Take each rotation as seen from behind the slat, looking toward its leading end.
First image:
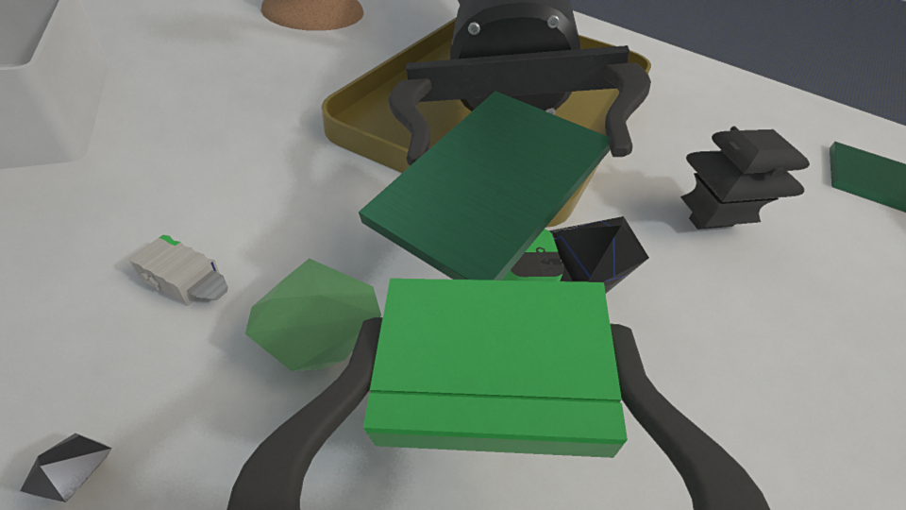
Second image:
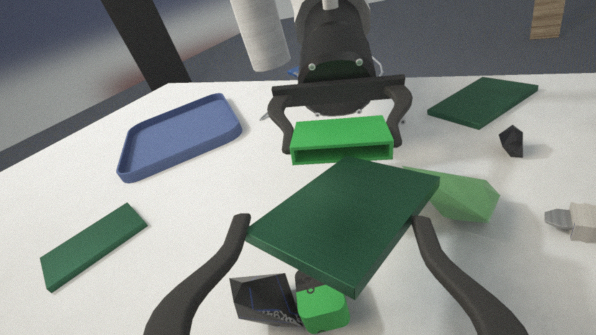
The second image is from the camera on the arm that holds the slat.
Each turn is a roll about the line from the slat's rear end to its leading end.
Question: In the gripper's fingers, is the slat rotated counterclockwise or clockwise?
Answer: counterclockwise
